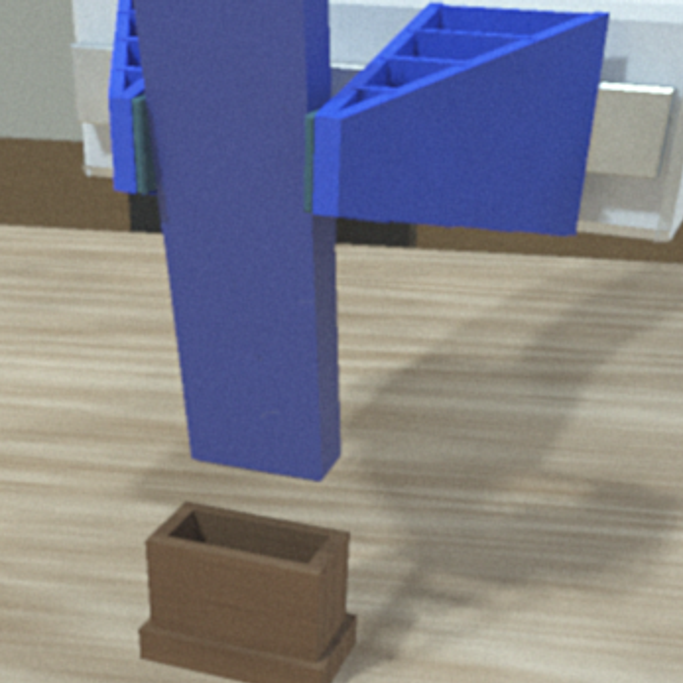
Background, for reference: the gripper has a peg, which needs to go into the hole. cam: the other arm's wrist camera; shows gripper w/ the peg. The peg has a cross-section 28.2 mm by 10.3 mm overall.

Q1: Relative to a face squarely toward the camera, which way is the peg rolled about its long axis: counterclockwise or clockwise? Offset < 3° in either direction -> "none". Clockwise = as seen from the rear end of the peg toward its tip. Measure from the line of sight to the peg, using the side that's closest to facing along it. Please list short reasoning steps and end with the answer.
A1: Across its tip, its midline runs from (208, 452) to (326, 472)
Square to the camera, that would run from (201, 467) to (330, 457)
So it's rolled about 26° clockwise
So: Clockwise
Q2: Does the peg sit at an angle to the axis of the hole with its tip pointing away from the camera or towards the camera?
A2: Away
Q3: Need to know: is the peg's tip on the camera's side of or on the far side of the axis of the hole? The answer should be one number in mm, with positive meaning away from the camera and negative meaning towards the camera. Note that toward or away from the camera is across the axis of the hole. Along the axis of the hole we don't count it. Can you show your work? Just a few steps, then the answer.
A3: Tip at (266, 462), hole at (248, 536)
Gap along the axis ≈ 14.7 mm
Pushed straight in, it lands at (266, 528)
Its miss has a component of 7.4 px away from the camera
Scale that way ≈ 2.25 px/mm
Offset = 7.4 / 2.25 = 3.3 mm
So: +3.3
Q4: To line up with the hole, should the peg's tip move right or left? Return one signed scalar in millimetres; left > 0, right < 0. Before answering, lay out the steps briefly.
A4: Tip at (266, 462), hole at (248, 536)
Gap along the axis ≈ 14.7 mm
Pushed straight in, it lands at (266, 528)
Its miss has a component of 17.6 px right
Scale that way ≈ 4.86 px/mm
Offset = 17.6 / 4.86 = 3.6 mm
So: +3.6
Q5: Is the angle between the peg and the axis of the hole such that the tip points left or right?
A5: Right
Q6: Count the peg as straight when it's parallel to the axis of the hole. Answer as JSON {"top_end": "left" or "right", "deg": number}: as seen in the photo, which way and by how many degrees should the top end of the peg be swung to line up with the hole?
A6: {"top_end": "right", "deg": 4}
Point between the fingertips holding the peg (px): (221, 156)
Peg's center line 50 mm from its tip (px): (246, 200)
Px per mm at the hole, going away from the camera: 2.3
